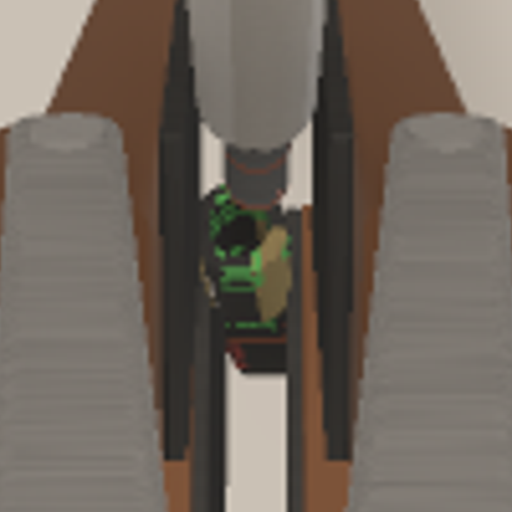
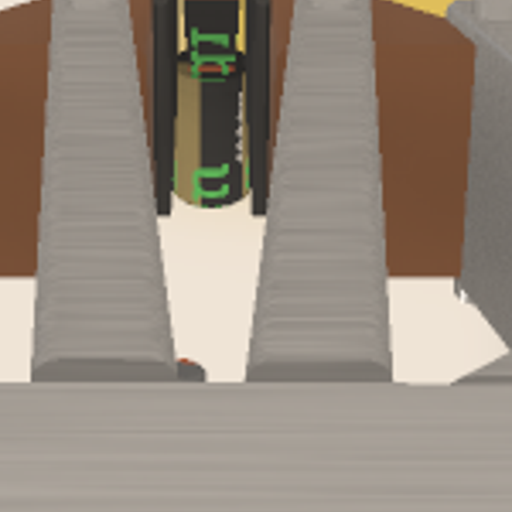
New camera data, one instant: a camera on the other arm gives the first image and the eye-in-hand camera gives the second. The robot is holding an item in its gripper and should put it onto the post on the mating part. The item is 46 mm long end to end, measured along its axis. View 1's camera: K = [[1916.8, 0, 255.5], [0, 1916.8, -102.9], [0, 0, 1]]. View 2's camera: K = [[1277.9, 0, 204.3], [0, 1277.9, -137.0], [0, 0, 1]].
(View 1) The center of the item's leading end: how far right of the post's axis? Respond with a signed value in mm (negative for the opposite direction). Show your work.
Leading end at x=238, y=226, post at x=256, y=181
Gap along the axis ≈ 24.1 mm
Pushed straight on, it lands at x=236, y=153
Its miss has a component of 19.6 px left
Scale that way ≈ 11.19 px/mm
Offset = 19.6 / 11.19 = 1.8 mm
So: -1.8
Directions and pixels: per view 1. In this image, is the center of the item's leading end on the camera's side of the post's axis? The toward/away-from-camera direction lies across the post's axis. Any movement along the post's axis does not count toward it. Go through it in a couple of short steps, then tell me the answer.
View 1: leading end at x=238, y=226, post at x=256, y=181
View 2: leading end at x=211, y=188, post at x=184, y=368
Let g be the gap along the axis, d the offset away from view 1's camera, and s the offset to the right in view 1
s ≈ -1.7 mm
In view 1 it looks 4.5 mm out along the axis: 0.29 g - 0.96 d - 0.02 s = 4.5
In view 2 it looks 21.4 mm out along the axis: 0.83 g + 0.56 d = 21.4
Solving: g = 24.0 mm, d = 2.6 mm
So: No
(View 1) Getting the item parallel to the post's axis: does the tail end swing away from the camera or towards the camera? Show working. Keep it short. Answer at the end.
Leading end at x=238, y=226
30 mm back along its center line: x=258, y=313
If it were straight, that would be at x=240, y=296
The difference has a component of 17.5 px towards the camera
At about 8.66 px/mm, that's 17.5 / 8.66 = 2.0 mm
Its tail end leans asin(2.0 / 30) = 4° that way, so its leading end points away from the camera
So: Away
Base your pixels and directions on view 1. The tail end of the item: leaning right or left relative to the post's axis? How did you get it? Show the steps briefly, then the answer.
Leading end at x=238, y=226
30 mm back along its center line: x=258, y=313
If it were straight, that would be at x=240, y=296
The difference has a component of 17.1 px right
At about 8.7 px/mm, that's 17.1 / 8.7 = 2.0 mm
Its tail end leans asin(2.0 / 30) = 4° that way, so its leading end points left
So: Right
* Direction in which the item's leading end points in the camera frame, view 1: [-0.07, -0.48, -0.87]
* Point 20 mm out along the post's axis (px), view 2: x=194, y=227
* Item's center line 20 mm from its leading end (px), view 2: x=211, y=43
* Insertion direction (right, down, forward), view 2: [-0.07, 0.97, 0.22]
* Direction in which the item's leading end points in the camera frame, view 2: [0.00, 0.96, 0.28]
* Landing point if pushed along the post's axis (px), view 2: x=198, y=357
